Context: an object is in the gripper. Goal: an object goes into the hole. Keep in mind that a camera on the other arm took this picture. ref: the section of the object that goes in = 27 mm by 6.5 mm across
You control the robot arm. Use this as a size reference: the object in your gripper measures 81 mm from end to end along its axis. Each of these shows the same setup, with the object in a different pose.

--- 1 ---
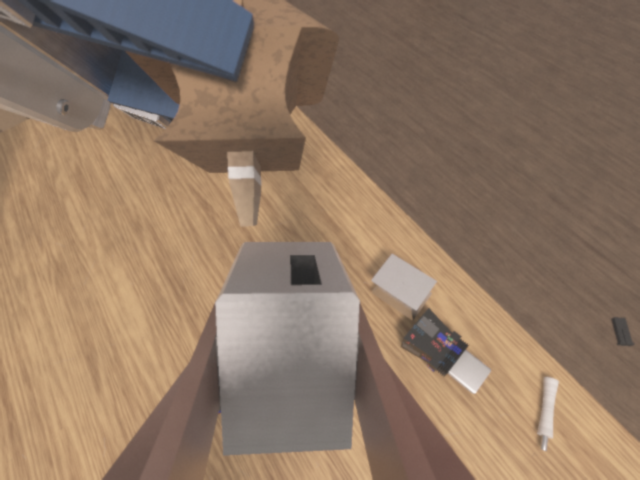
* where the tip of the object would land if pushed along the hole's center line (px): [250, 268]
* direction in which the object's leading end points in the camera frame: [0.04, 1.00, 0.06]

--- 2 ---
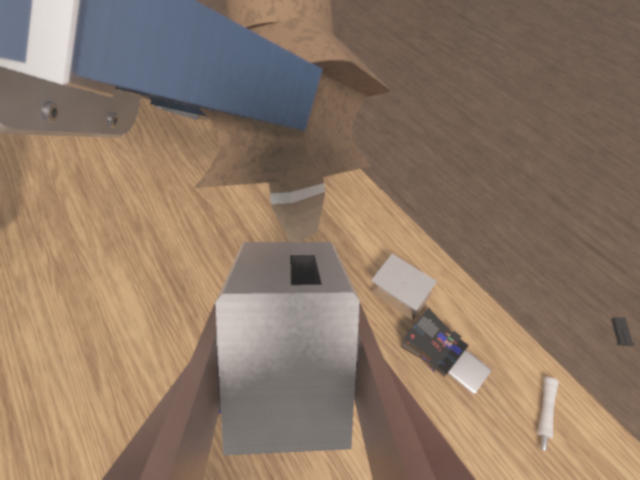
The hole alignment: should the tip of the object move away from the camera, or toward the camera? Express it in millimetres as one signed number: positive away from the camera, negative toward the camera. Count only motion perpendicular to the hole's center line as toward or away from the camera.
-5.7
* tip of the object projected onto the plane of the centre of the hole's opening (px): [304, 262]
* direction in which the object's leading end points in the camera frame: [0.09, 0.97, 0.21]

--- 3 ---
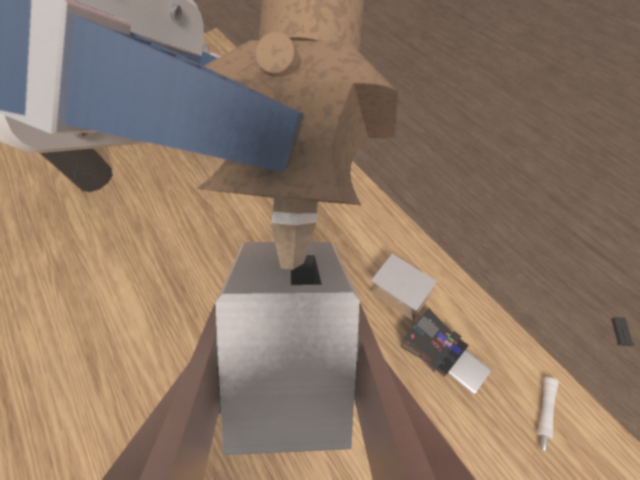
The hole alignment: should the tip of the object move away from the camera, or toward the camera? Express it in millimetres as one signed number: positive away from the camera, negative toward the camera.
4.8
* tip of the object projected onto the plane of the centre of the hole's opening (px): [293, 273]
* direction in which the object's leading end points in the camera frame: [-0.08, 0.99, 0.09]

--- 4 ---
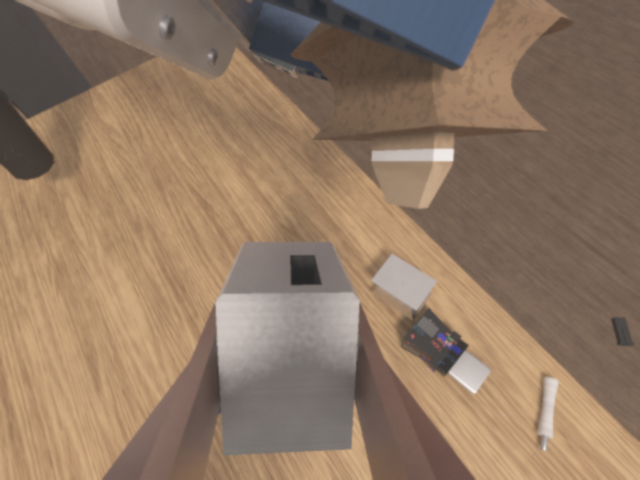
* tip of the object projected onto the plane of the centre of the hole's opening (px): [400, 273]
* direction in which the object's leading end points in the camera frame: [0.00, 0.98, 0.21]

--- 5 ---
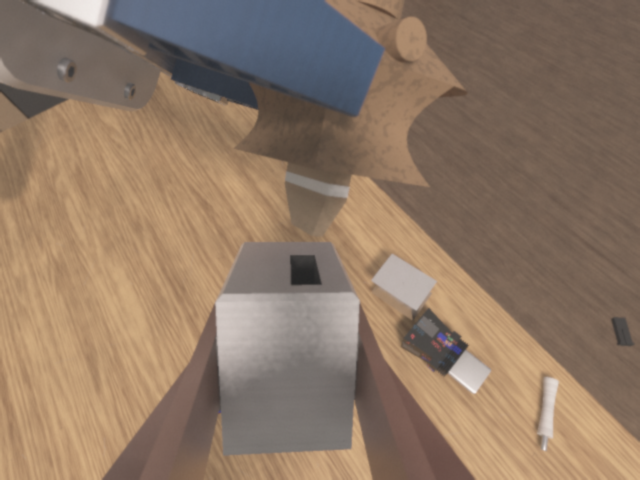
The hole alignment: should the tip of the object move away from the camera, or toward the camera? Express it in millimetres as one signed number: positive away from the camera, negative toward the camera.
0.5
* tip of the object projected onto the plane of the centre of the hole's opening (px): [305, 268]
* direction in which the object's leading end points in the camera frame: [-0.17, 0.96, 0.22]

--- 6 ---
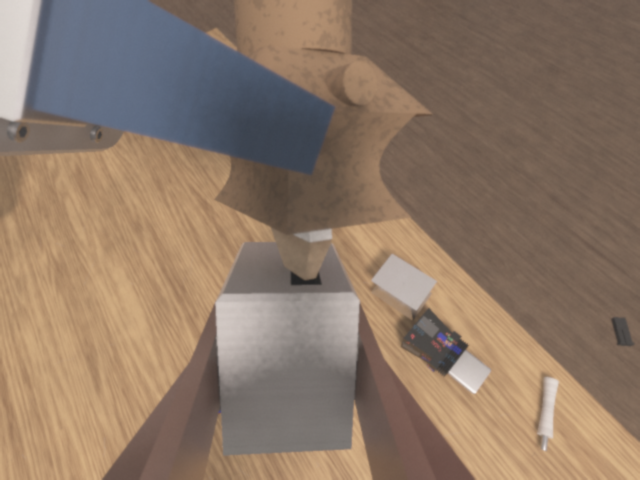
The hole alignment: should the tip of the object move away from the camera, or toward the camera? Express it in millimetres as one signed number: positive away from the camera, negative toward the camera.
4.4
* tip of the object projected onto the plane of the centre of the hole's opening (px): [299, 272]
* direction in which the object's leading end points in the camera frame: [0.01, 0.97, 0.25]

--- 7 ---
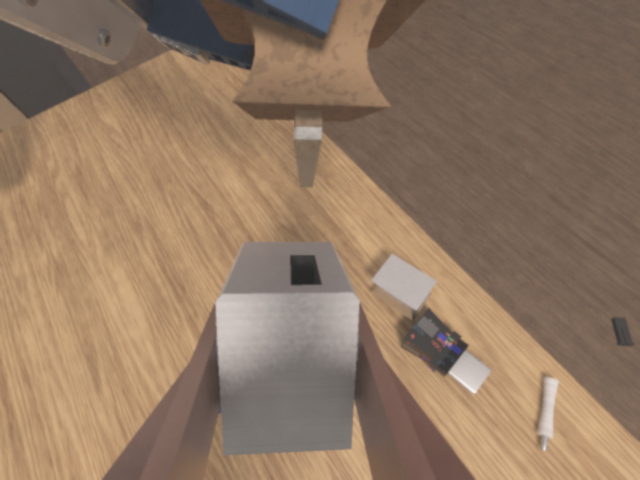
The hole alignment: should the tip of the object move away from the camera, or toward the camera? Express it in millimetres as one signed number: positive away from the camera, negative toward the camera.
0.0
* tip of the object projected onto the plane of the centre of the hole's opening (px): [304, 268]
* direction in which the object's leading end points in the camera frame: [-0.02, 0.97, 0.25]

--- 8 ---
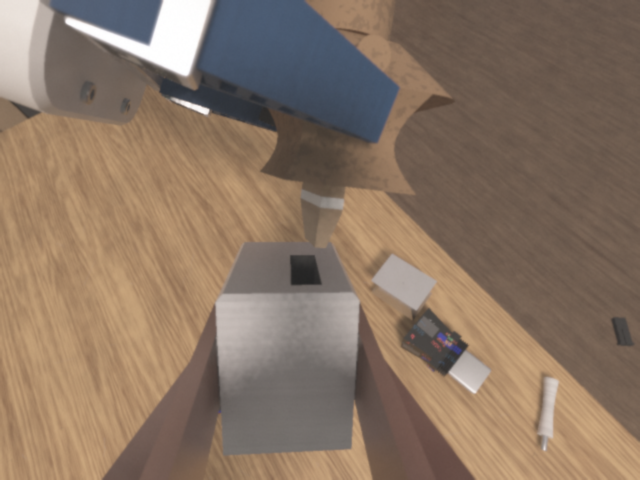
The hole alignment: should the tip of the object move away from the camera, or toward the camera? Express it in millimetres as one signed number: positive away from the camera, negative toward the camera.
-4.4
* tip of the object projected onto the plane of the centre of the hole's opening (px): [314, 263]
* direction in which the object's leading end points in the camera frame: [-0.12, 0.98, 0.18]
